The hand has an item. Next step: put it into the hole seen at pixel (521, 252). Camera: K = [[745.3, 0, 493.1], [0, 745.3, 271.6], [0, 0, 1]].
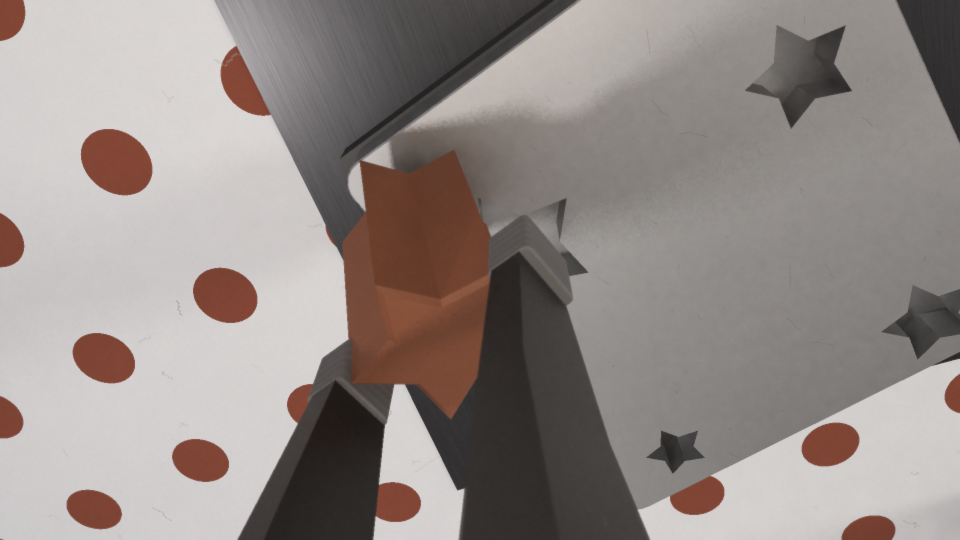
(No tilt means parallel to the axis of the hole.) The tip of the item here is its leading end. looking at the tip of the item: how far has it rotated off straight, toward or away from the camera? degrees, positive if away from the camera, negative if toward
-4°
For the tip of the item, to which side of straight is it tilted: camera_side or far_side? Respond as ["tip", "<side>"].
["tip", "camera_side"]
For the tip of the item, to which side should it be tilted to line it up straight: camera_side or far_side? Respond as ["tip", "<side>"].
["tip", "far_side"]
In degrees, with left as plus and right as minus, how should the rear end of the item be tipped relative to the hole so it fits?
+12°
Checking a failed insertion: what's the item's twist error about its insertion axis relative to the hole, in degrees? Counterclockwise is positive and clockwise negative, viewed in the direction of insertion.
3°
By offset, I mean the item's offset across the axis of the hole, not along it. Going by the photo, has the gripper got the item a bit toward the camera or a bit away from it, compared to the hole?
A bit toward the camera, 15 mm.
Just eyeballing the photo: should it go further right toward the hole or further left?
It should go further right.
